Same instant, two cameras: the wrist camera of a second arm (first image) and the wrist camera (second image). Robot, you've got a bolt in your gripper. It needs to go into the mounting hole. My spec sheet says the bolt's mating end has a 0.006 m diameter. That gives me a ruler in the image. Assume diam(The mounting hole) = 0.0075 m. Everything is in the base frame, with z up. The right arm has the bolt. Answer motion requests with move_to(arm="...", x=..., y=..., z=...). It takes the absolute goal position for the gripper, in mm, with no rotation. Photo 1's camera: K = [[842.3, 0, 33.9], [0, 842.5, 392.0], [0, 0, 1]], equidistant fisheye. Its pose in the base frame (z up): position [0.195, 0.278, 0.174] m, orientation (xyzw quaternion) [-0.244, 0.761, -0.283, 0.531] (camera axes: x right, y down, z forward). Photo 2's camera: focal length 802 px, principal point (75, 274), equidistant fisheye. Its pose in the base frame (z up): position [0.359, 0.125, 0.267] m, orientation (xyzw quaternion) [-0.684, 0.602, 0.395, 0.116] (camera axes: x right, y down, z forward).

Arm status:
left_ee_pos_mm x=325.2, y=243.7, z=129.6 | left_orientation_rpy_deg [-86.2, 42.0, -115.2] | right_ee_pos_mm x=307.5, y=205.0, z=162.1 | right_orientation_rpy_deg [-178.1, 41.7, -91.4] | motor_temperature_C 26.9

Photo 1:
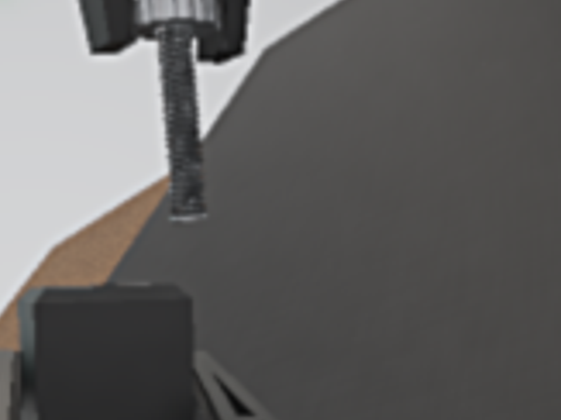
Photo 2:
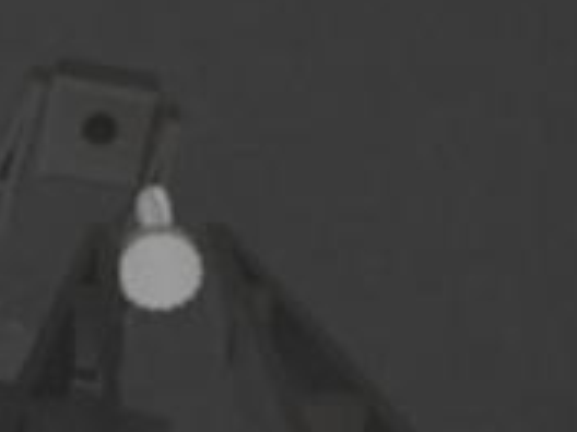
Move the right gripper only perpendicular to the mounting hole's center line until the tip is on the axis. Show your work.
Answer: Now at x=307.5, y=205.0, z=162.1
Move by x=12.6, y=7.5, z=7.5
x: 307.5 + 12.6 = 320.1
y: 205.0 + 7.5 = 212.5
z: 162.1 + 7.5 = 169.6
Answer: move_to(arm="right", x=320.1, y=212.5, z=169.6)
